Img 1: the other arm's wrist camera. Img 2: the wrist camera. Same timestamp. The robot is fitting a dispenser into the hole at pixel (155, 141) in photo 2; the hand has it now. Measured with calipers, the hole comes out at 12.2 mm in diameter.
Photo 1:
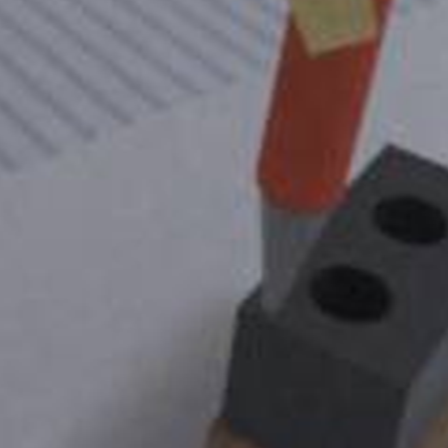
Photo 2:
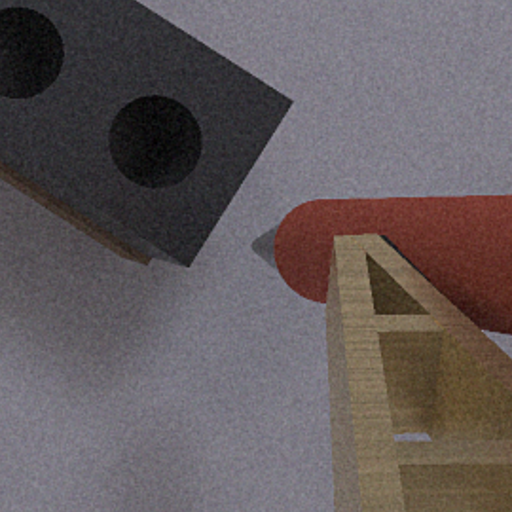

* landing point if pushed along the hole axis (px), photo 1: (264, 343)
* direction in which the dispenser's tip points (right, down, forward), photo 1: [-0.13, 0.86, 0.49]

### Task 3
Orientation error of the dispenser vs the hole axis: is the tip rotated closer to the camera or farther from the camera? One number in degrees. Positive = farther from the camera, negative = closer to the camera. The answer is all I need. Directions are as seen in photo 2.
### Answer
-1

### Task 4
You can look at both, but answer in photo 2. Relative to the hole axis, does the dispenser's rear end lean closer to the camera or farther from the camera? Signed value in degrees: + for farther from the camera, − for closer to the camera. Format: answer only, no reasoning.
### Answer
+1
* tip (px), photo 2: (259, 246)
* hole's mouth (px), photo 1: (350, 293)
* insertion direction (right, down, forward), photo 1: [-0.09, 0.87, 0.48]

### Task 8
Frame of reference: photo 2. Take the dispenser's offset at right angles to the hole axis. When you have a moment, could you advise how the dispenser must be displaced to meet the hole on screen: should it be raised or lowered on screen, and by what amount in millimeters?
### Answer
Raised, 12.0 mm
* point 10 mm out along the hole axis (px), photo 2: (176, 140)
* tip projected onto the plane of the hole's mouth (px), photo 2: (242, 242)
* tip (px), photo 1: (270, 306)
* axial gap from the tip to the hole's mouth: 6.4 mm

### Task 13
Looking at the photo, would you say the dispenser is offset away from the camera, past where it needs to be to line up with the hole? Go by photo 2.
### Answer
Yes

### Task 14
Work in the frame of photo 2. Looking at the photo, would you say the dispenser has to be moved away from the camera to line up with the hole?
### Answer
No
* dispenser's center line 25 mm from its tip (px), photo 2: (341, 252)
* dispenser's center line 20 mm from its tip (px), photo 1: (298, 186)
